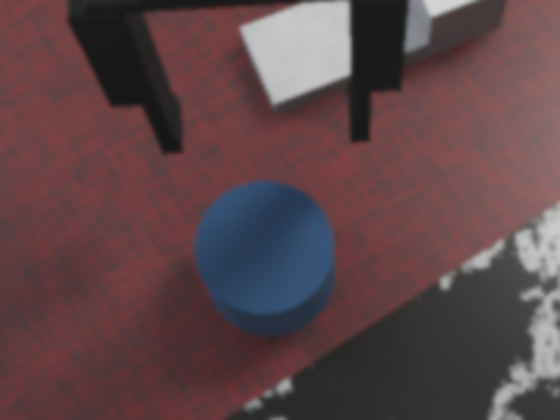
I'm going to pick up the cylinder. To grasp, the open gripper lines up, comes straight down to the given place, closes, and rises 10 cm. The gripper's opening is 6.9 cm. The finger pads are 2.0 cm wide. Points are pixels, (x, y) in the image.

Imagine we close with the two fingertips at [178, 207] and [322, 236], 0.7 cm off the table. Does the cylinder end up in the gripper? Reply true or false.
false
